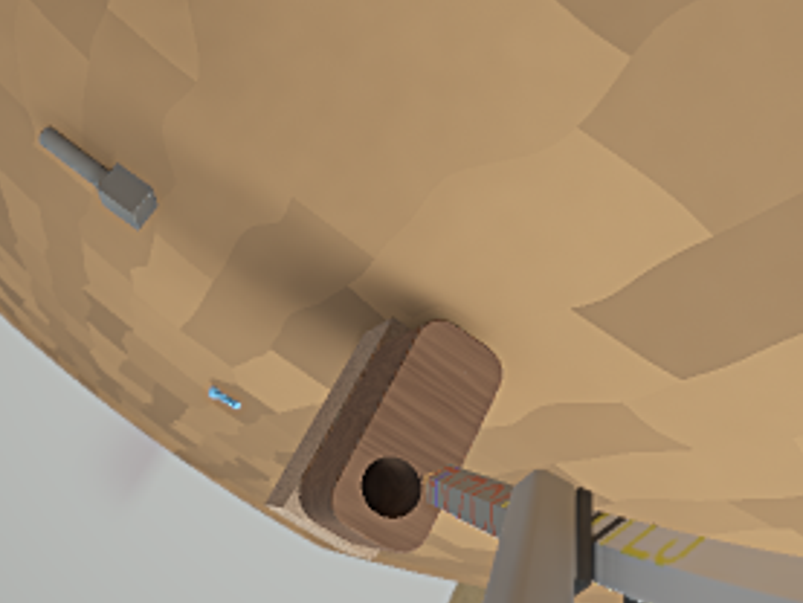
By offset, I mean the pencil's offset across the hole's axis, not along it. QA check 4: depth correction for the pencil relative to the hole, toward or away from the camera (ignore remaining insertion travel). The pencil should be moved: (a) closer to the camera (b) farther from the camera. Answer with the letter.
b

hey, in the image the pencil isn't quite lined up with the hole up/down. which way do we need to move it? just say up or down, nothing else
down

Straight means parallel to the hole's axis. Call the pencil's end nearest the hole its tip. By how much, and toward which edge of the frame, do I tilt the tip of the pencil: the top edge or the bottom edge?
9° toward the bottom edge

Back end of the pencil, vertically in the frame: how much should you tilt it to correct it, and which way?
9°, up

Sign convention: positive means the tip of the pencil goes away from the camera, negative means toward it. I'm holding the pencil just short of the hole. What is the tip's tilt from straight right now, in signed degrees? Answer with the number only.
6

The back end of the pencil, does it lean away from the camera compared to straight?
No

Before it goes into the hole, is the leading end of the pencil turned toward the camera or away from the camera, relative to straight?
away
